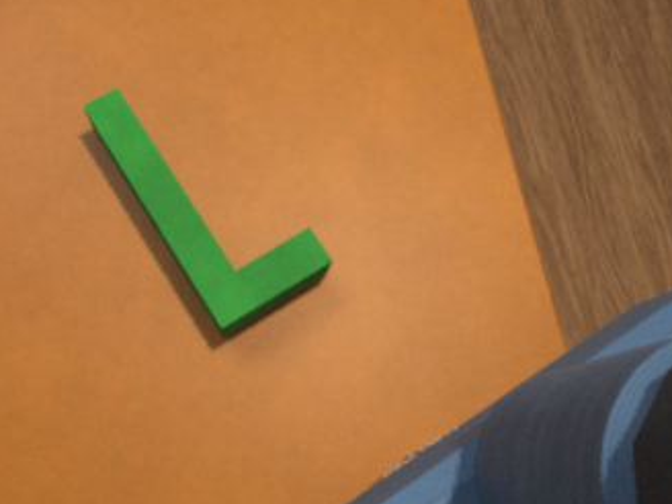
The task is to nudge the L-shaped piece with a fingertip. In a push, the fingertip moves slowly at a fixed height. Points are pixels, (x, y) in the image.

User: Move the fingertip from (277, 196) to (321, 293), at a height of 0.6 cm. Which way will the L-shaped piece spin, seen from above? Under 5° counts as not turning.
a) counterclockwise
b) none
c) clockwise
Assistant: c

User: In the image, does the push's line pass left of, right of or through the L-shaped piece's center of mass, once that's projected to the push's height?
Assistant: Right of it

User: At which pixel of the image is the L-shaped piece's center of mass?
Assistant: (195, 225)

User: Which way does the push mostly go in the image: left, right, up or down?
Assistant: down
